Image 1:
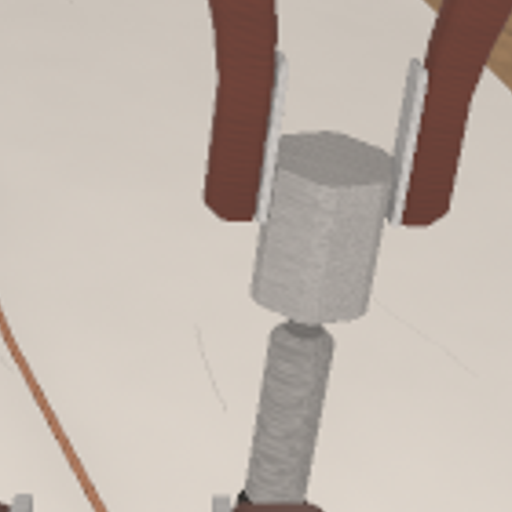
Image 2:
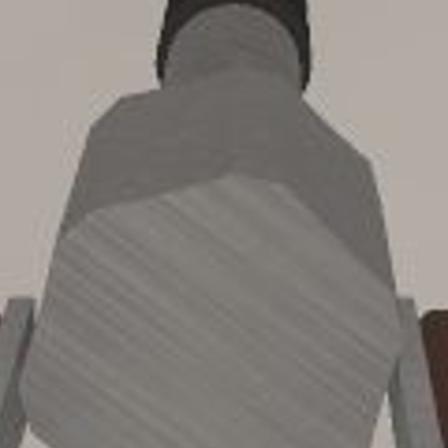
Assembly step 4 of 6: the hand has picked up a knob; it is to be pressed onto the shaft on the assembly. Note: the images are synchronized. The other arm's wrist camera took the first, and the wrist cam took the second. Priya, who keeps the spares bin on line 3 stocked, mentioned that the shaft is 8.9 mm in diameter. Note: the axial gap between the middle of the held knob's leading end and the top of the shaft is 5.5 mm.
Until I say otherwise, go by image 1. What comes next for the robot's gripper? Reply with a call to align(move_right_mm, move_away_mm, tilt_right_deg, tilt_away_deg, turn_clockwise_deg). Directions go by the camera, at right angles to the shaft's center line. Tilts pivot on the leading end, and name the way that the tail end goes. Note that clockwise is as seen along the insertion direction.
align(0.1, 0.0, 0, 0, 0)
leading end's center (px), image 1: (309, 293)
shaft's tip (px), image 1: (304, 328)
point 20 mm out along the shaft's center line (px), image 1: (326, 196)
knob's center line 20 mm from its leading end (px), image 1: (332, 158)
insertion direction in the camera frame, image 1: [-0.10, 0.88, 0.47]
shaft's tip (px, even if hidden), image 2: (225, 190)
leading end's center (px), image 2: (220, 220)
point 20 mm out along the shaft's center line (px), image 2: (216, 317)
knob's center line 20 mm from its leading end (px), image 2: (210, 360)
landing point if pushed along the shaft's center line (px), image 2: (222, 190)
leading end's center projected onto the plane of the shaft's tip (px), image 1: (303, 328)
